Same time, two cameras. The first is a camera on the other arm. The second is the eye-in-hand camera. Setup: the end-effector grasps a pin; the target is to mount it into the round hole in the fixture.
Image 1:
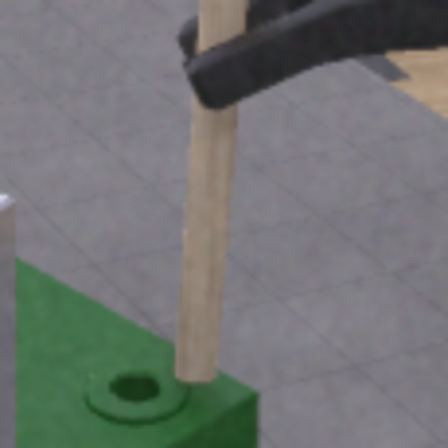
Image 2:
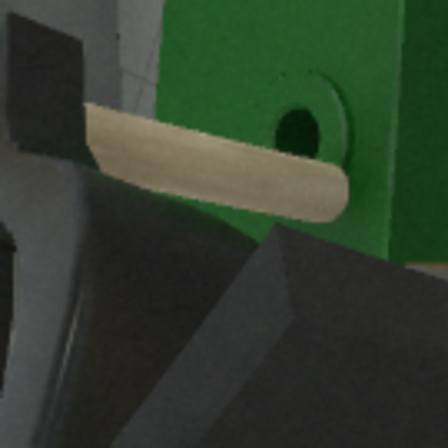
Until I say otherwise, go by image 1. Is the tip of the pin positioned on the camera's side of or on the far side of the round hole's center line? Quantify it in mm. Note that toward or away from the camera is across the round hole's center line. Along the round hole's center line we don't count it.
far side, 1 mm

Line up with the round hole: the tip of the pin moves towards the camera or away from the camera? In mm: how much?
towards, 1 mm

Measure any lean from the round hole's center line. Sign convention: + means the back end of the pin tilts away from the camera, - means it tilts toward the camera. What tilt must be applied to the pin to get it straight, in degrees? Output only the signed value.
-12

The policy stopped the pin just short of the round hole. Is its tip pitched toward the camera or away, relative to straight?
Its tip is pitched toward the camera.

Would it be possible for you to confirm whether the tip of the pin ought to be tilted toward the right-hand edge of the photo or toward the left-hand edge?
It ought to be tilted toward the right-hand edge.

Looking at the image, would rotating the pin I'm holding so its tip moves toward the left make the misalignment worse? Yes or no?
Yes

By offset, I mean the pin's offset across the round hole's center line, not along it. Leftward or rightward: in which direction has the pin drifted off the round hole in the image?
Rightward

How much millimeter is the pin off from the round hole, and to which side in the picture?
10 mm to the right
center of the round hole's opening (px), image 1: [136, 386]
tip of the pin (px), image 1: [194, 377]
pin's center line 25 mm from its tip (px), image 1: [205, 235]
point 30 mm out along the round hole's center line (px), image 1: [134, 230]
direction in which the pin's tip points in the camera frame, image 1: [-0.06, 0.93, 0.37]
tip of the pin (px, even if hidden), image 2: [326, 194]
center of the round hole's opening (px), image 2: [292, 141]
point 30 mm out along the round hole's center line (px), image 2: [92, 124]
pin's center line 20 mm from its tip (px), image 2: [223, 171]
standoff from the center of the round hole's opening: 1 mm
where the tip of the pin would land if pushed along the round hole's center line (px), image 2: [332, 194]
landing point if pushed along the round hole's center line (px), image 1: [194, 382]

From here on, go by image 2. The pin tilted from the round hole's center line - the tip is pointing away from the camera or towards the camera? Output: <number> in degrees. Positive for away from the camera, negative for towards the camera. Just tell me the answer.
+11

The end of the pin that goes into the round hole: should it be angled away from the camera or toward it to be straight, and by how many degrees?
Toward the camera, 11°
